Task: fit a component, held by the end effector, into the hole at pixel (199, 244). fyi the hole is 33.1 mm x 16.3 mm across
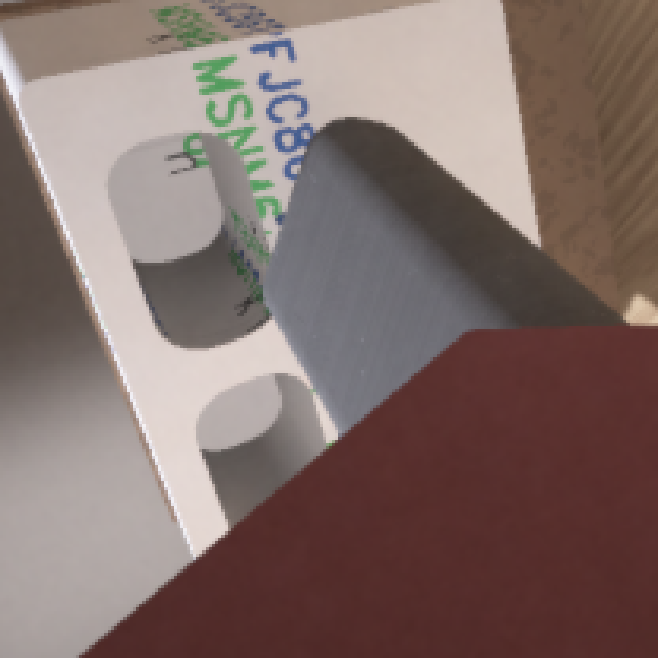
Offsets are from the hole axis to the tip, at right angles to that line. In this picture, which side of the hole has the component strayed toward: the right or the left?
It has strayed toward the right.
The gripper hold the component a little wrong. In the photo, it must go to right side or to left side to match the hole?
Left side
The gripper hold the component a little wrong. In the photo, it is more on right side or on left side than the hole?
Right side
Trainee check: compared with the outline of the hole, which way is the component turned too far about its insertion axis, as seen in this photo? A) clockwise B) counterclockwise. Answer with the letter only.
A
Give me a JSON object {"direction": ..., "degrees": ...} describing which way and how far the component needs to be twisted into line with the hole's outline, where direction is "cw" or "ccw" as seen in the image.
{"direction": "ccw", "degrees": 29}
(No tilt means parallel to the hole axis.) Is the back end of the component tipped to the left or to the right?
left
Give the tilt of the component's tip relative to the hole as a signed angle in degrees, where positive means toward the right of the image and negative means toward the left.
+3°
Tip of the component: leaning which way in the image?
Right
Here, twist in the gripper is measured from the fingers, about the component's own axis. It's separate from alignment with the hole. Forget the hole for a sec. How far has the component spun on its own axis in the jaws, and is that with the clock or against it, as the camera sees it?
29 degrees with the clock
